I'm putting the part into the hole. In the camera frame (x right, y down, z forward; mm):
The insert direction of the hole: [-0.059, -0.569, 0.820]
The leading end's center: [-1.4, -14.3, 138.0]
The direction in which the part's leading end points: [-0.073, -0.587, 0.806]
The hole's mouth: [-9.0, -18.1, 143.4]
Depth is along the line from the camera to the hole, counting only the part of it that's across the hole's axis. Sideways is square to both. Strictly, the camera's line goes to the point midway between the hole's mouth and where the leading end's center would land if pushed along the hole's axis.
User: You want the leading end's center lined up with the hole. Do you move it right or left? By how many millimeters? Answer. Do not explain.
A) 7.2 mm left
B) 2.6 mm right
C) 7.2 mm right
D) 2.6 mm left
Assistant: A
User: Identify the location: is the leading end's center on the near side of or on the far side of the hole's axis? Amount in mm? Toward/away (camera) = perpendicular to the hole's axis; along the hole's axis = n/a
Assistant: 0.3 mm to the far side
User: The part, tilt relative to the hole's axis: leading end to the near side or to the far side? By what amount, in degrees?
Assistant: 1° to the near side
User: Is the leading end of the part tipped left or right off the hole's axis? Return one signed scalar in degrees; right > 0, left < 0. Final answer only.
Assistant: -1
